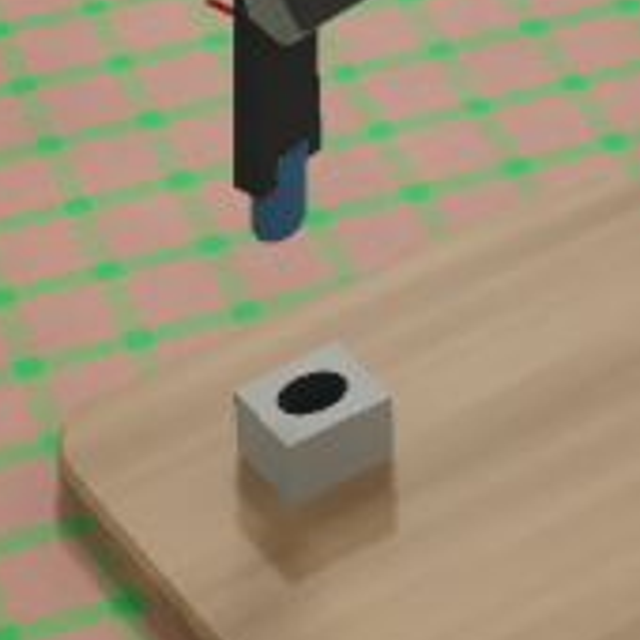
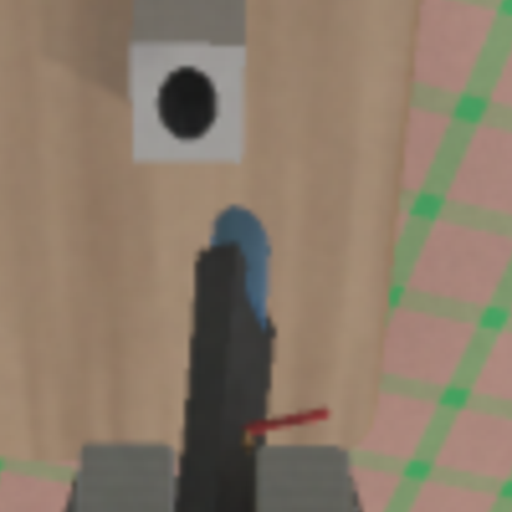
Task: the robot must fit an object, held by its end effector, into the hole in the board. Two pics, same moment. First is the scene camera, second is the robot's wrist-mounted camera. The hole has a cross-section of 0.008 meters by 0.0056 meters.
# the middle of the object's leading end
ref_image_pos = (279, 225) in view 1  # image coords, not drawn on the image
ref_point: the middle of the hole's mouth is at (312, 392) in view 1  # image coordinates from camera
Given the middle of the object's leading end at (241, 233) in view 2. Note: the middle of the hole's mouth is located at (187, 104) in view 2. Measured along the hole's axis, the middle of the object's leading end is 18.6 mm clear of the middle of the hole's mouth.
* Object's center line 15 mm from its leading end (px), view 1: (276, 107)
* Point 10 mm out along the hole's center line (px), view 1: (307, 319)
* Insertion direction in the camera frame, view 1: [0.04, 0.75, 0.66]
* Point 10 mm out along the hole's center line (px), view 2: (184, 168)
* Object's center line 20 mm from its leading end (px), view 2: (228, 396)
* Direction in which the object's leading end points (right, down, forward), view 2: [0.05, -0.71, 0.70]
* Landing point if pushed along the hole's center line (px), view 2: (242, 109)
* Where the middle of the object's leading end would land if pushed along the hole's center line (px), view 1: (288, 364)

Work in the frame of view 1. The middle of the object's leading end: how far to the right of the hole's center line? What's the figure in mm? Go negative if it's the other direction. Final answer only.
-2.2

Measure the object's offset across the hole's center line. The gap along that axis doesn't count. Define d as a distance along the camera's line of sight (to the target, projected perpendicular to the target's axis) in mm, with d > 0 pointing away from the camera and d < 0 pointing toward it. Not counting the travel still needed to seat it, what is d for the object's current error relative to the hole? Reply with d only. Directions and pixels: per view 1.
4.5

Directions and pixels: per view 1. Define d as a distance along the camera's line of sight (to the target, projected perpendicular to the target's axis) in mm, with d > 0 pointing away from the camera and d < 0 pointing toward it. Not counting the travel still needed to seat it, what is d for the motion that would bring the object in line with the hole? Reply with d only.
-4.5

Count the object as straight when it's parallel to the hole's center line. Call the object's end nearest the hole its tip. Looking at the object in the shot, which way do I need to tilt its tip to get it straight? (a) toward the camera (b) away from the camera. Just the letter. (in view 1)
a

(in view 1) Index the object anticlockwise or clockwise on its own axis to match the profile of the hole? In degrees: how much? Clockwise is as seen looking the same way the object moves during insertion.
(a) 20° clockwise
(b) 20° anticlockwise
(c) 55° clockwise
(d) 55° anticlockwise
a

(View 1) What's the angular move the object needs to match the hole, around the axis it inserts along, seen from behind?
20 degrees clockwise

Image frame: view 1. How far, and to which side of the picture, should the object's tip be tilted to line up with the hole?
2° to the right

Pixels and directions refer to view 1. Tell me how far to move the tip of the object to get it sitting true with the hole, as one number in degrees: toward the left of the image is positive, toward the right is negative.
-2°
